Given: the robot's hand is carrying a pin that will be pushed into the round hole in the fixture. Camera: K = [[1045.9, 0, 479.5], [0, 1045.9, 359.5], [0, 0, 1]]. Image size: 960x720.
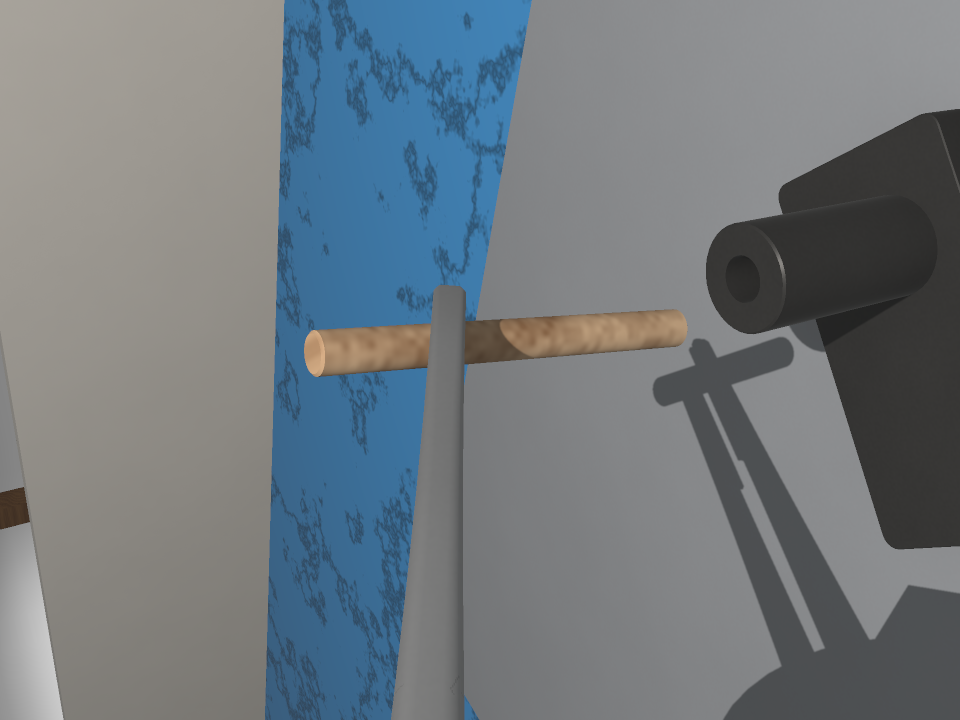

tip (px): (675, 327)
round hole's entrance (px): (742, 279)
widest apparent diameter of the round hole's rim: 49 px
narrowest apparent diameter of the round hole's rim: 34 px
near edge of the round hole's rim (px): (759, 275)
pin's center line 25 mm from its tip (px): (562, 335)
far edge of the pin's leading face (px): (664, 330)
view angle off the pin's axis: 47 degrees
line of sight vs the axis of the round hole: 48 degrees
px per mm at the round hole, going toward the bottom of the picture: 5.6
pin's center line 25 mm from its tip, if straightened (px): (558, 355)
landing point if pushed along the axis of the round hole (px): (738, 313)
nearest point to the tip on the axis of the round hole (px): (679, 293)
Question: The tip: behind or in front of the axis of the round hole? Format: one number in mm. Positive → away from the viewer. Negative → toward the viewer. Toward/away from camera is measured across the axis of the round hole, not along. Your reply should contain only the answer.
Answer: 3.1
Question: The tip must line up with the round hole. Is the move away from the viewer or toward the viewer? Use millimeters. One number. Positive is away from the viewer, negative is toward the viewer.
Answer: -3.1
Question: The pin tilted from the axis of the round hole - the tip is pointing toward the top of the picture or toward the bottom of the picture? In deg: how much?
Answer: 7 degrees down
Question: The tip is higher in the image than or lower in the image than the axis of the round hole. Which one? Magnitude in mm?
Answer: 5.8 mm lower
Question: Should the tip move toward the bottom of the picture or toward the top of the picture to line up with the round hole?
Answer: up
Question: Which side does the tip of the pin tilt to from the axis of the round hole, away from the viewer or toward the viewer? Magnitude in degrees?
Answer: 5 degrees away
